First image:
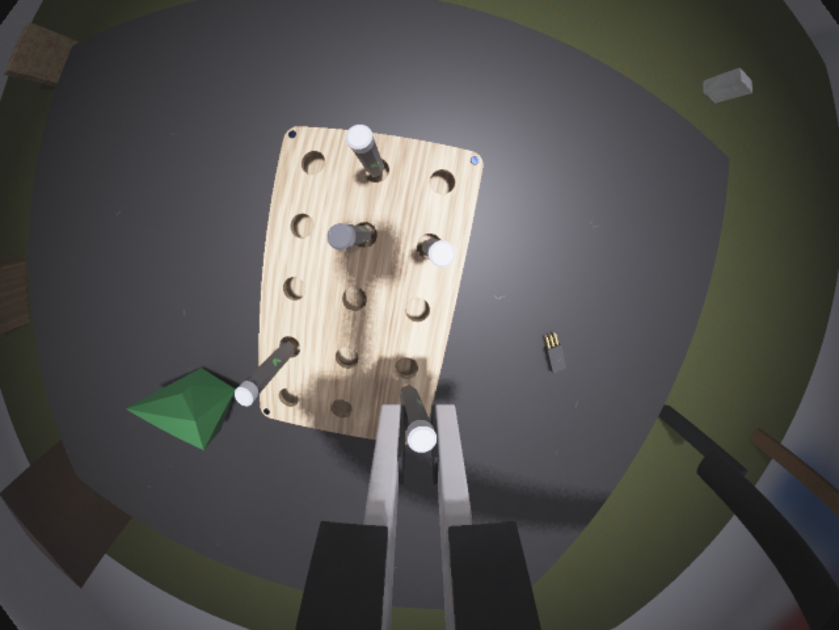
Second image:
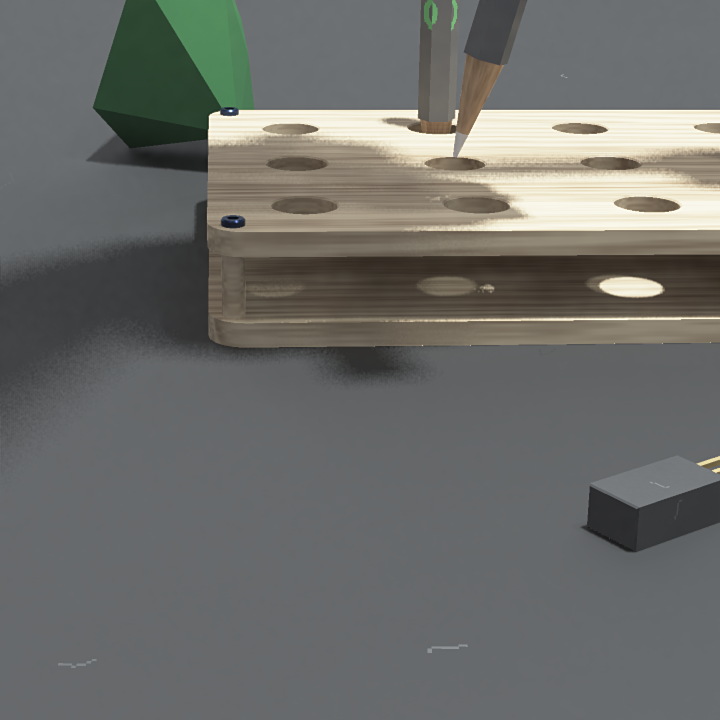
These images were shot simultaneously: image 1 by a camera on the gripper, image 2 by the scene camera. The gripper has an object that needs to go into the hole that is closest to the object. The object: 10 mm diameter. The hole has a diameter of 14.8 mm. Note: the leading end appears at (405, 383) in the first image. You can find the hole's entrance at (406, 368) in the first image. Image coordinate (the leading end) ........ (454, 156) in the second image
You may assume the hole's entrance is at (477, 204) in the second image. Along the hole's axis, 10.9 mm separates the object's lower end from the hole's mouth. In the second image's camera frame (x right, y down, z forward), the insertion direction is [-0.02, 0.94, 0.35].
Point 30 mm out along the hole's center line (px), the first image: (406, 391)
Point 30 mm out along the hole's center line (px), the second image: (482, 69)
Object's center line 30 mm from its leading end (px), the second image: (495, 24)
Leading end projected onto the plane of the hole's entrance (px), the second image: (453, 204)
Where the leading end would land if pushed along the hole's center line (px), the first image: (405, 376)
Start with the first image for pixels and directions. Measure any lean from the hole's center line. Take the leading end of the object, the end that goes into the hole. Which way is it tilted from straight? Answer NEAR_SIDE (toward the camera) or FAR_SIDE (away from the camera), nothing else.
FAR_SIDE
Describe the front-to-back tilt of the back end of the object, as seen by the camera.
Leaning toward the camera
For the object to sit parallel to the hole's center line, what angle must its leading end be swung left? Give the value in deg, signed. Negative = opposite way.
-4
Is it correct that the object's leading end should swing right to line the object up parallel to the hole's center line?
Yes
